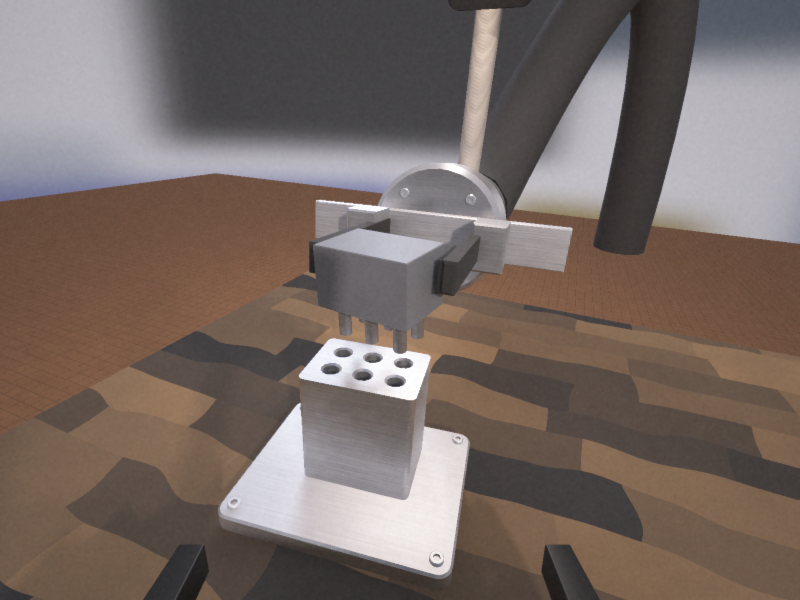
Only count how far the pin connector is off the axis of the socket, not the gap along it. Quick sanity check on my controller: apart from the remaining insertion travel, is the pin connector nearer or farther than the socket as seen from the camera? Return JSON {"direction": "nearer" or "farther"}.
{"direction": "farther"}

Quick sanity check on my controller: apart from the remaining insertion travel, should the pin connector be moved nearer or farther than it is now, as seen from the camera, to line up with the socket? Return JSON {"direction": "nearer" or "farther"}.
{"direction": "nearer"}

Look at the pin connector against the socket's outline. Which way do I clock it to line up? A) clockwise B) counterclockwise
B

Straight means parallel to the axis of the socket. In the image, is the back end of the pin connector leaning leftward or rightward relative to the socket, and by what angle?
Leftward, 3.1°

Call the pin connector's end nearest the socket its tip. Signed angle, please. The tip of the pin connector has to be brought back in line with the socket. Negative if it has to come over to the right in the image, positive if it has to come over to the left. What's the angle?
3.1°

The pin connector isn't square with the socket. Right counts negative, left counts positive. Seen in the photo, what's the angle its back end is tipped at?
3.1°

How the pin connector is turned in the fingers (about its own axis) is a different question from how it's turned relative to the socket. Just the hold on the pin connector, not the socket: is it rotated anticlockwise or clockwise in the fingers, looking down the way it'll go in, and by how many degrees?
Clockwise, 14.0°

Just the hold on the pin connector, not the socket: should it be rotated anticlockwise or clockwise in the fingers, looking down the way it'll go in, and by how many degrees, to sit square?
Anticlockwise, 14.0°

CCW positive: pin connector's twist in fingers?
-14.0°

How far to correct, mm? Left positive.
5 mm

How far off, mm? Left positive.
-5 mm

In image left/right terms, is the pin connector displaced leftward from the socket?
No
